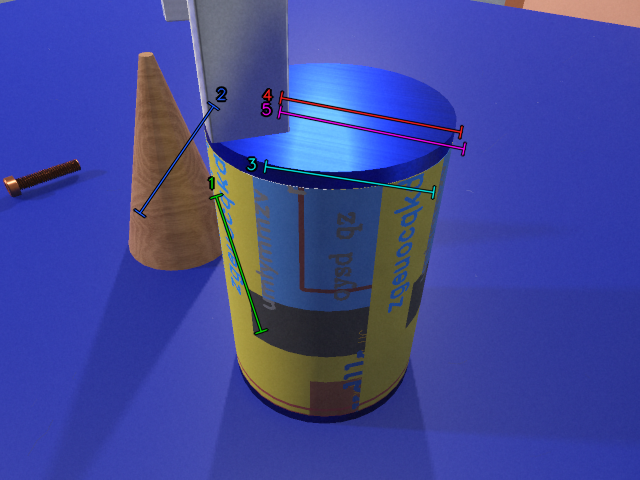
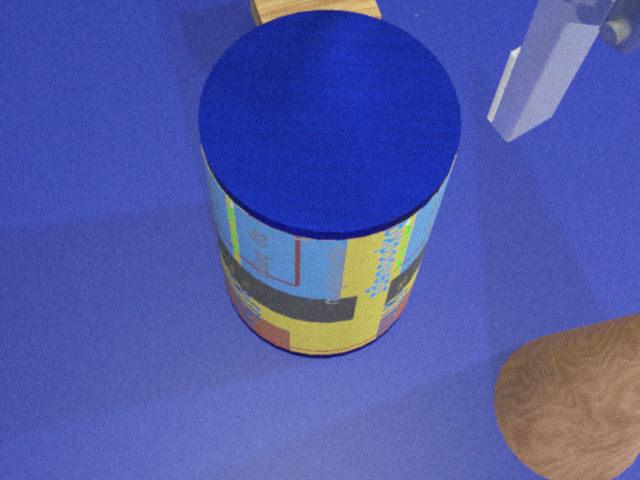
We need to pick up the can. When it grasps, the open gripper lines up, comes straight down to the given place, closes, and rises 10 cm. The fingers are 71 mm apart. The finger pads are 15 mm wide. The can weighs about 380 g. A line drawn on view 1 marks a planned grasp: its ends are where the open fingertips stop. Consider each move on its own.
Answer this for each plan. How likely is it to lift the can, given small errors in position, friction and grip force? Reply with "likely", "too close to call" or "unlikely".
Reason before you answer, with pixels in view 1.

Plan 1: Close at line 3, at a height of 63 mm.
Open fingertips: (265, 166) and (433, 192)
Way in: clear.
The fingers overlap it by 47 mm from their tips.
They meet a corner or a slope.
That's too steep for friction to hold.
Answer: unlikely

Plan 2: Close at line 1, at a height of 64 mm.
Open fingertips: (216, 196) and (261, 331)
Way in: clear.
The fingers overlap it by 46 mm from their tips.
They meet a corner or a slope.
That's too steep for friction to hold.
Answer: unlikely
